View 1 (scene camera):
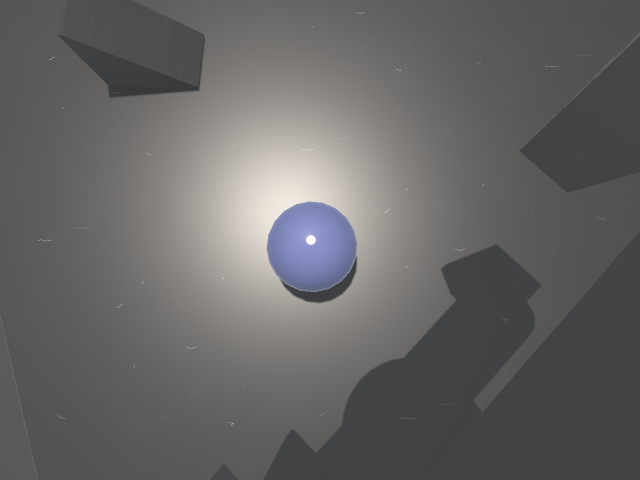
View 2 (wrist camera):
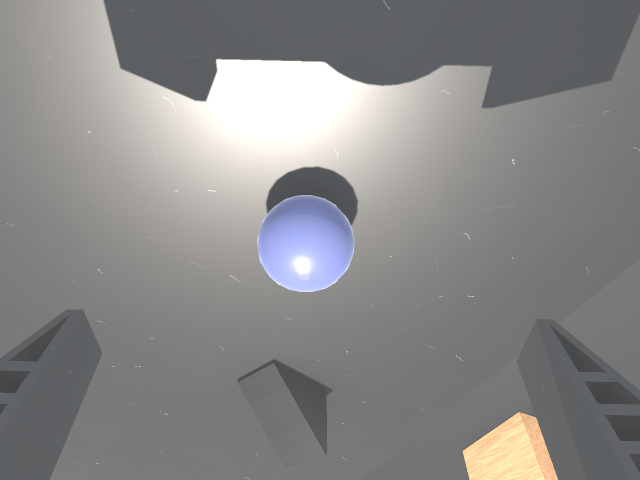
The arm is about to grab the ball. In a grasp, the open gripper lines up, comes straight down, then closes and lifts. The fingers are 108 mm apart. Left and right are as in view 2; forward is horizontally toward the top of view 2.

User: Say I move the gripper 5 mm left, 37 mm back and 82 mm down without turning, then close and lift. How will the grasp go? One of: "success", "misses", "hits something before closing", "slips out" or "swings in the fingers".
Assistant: success

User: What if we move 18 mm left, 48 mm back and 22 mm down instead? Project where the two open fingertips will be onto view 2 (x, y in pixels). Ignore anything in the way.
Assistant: (110, 371) and (413, 376)

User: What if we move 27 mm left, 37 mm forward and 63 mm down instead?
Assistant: (51, 94) and (399, 103)

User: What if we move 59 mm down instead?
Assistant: (161, 202) and (466, 209)
